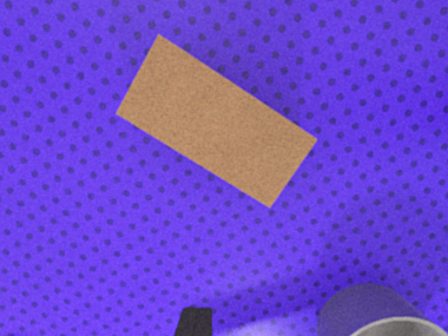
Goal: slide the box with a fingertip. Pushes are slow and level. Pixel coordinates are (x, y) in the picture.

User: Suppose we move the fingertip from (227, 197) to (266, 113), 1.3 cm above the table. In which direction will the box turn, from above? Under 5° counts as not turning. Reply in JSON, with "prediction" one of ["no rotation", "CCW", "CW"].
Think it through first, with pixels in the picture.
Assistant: In the picture, it goes mostly up.
The center of mass is at (218, 124).
The push's line passes right of the center of mass.
Pushing up, right of the center of mass, turns it counterclockwise.
Answer: {"prediction": "CCW"}
